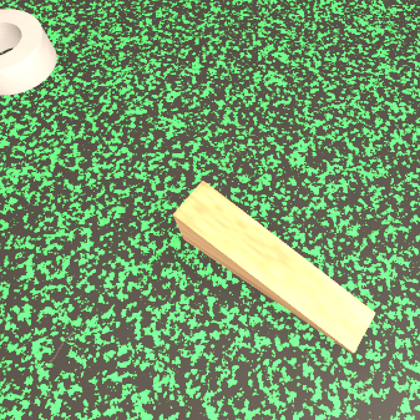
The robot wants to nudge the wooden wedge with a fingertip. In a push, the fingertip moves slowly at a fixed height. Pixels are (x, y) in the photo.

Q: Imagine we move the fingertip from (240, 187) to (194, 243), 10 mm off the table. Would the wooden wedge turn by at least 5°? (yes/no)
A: yes
